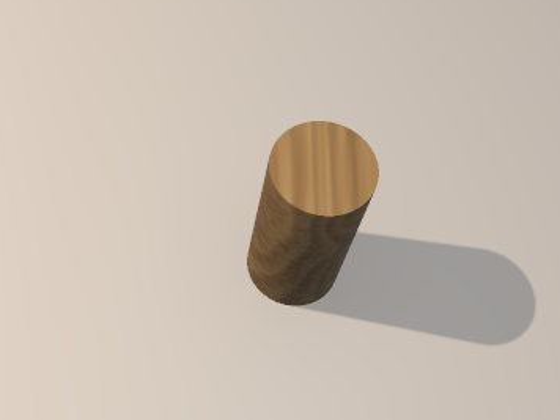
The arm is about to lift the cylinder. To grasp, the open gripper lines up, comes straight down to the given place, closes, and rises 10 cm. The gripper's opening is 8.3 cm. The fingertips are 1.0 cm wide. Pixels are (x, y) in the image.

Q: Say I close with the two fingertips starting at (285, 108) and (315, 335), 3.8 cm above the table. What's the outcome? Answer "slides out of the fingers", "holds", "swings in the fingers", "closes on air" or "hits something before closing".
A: holds
